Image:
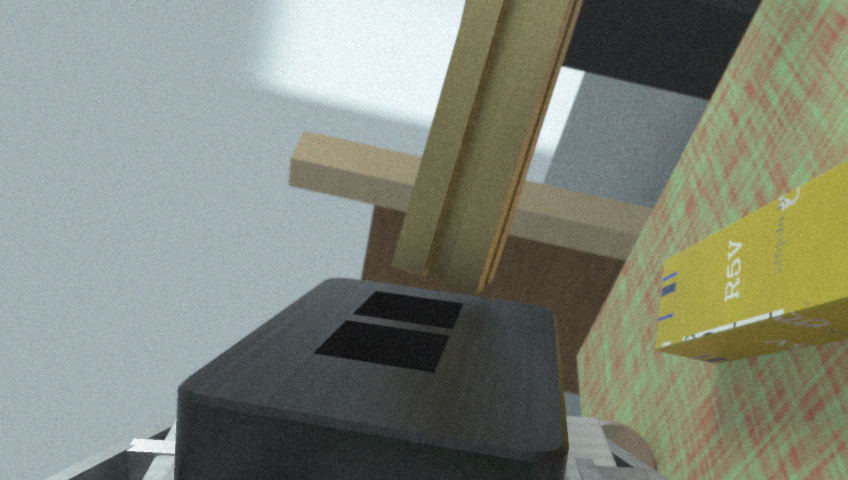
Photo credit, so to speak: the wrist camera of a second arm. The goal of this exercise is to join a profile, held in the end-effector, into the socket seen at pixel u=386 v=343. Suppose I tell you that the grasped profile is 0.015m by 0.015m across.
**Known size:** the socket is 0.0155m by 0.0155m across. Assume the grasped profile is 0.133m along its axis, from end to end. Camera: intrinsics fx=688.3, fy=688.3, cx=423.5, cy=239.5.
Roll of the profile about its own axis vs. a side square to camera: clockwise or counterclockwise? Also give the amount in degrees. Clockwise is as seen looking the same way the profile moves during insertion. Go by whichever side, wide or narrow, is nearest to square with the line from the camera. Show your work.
Across its tip, its midline runs from (405, 258) to (484, 287)
Square to the camera, that would run from (403, 260) to (485, 285)
So it's rolled about 12° clockwise
Answer: 12° clockwise
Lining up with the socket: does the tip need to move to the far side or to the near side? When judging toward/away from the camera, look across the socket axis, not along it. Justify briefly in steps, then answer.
Tip at (444, 272), socket at (386, 343)
Gap along the axis ≈ 4.0 mm
Pushed straight in, it lands at (442, 294)
Its miss has a component of 53.6 px to the far side
Scale that way ≈ 1.84 px/mm
Offset = 53.6 / 1.84 = 29.1 mm
Answer: Near side
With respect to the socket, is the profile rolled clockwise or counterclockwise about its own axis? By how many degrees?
8° clockwise
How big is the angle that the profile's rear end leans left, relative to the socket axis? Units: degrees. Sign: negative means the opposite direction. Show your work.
Tip at (444, 272)
30 mm back along its center line: (495, 105)
If it were straight, that would be at (464, 98)
The difference has a component of 31.5 px right
At about 6.01 px/mm, that's 31.5 / 6.01 = 5.2 mm
Its rear end leans asin(5.2 / 30) = 10° that way, so its tip points left
Answer: -10
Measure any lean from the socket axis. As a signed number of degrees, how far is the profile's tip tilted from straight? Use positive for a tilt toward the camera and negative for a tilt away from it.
-3°
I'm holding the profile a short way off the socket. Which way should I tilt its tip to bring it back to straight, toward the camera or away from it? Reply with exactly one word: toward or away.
toward
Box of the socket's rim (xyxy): [312, 319, 450, 372]
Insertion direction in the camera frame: [-0.10, 0.98, 0.18]
